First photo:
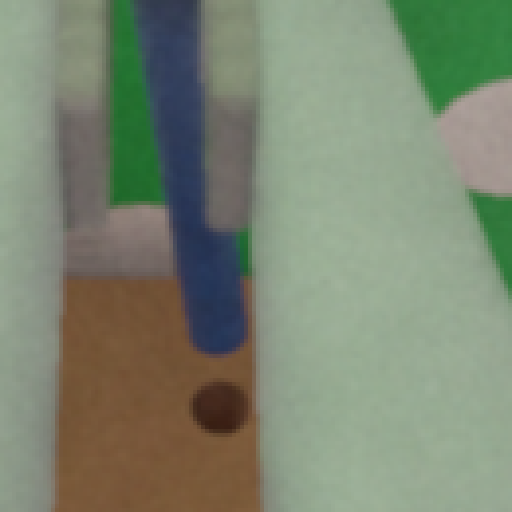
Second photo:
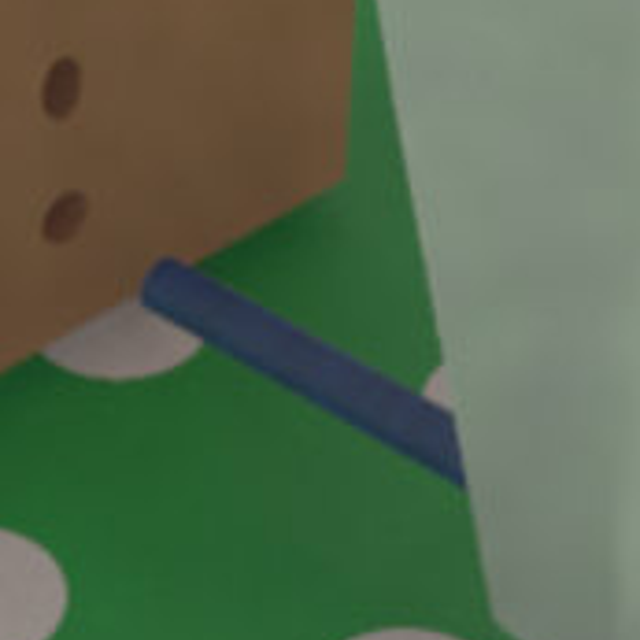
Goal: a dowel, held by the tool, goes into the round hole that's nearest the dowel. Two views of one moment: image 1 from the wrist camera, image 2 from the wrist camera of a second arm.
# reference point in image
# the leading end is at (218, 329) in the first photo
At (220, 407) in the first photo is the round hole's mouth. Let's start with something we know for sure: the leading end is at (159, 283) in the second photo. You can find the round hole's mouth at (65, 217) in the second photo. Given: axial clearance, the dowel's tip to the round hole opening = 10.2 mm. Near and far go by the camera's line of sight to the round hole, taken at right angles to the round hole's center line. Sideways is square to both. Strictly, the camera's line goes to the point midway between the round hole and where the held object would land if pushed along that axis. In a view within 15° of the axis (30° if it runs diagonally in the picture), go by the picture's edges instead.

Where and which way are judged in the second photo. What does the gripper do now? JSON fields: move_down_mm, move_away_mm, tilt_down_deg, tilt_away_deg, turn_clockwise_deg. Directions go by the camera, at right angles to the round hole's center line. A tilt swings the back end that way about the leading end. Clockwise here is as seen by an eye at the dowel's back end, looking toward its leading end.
{"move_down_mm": 0.0, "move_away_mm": -0.7, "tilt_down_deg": 4, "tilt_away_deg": -4, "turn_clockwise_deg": 0}
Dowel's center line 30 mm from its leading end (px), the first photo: (178, 61)
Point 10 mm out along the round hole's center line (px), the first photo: (224, 338)
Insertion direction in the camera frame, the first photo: [0.00, 0.70, 0.71]
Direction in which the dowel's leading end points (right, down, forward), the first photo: [0.10, 0.70, 0.71]
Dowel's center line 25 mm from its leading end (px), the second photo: (426, 433)
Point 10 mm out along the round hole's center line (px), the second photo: (153, 278)
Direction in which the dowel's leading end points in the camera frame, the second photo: [-0.78, -0.42, 0.46]
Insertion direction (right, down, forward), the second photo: [-0.71, -0.47, 0.52]
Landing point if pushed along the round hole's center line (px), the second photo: (69, 221)
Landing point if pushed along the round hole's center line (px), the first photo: (215, 401)
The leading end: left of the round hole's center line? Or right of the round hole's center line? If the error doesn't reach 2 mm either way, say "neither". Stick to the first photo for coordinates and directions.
neither
